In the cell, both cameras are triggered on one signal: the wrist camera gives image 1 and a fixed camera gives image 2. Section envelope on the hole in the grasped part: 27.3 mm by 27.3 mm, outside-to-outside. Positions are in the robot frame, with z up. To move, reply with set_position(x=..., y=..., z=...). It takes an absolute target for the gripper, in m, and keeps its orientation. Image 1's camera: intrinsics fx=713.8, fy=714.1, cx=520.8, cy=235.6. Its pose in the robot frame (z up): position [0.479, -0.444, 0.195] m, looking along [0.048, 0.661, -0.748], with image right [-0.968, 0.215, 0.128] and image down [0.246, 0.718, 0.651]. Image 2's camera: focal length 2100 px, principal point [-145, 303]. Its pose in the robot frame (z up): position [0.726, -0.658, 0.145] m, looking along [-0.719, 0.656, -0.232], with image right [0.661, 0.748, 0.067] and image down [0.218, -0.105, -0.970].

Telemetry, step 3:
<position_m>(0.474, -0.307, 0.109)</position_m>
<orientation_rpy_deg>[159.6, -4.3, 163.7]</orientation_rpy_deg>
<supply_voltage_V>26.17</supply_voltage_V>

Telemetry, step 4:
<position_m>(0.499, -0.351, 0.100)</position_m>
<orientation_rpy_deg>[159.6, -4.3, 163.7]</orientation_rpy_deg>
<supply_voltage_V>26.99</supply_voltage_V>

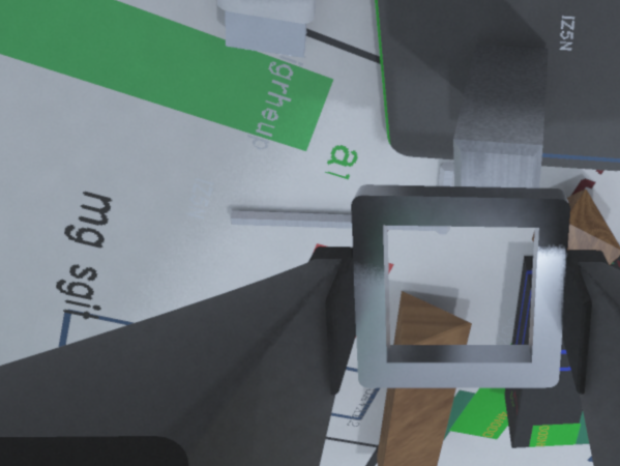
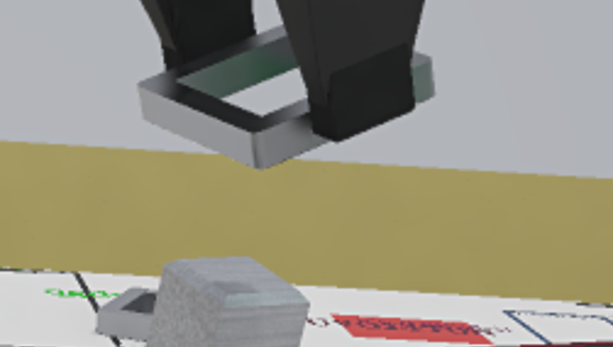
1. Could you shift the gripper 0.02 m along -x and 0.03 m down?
set_position(x=0.479, y=-0.351, z=0.070)

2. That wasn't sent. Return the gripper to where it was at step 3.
set_position(x=0.474, y=-0.307, z=0.109)
